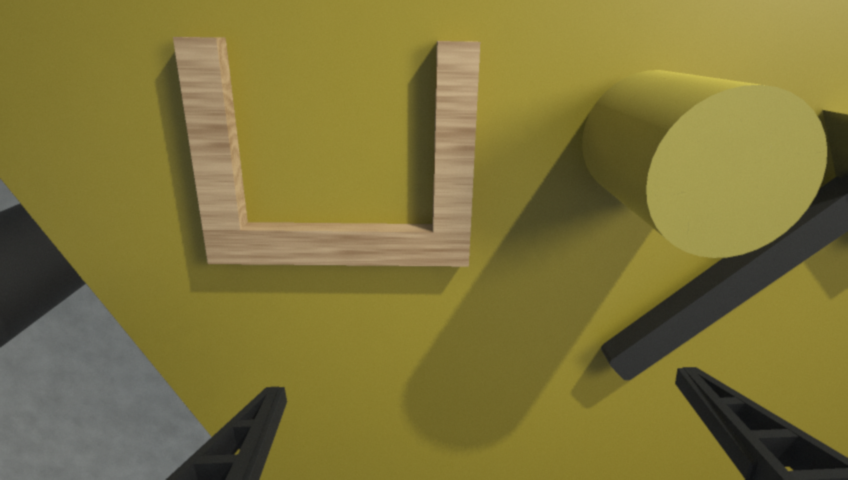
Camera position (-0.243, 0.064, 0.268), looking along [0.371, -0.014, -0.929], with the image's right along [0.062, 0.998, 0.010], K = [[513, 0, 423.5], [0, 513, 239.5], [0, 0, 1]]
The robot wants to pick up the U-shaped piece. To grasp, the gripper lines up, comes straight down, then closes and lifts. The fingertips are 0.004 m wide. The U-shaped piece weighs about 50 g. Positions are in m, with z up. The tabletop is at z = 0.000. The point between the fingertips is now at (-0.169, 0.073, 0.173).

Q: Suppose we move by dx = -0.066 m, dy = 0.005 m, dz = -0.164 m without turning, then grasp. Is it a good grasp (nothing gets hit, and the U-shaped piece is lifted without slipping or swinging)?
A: Yes
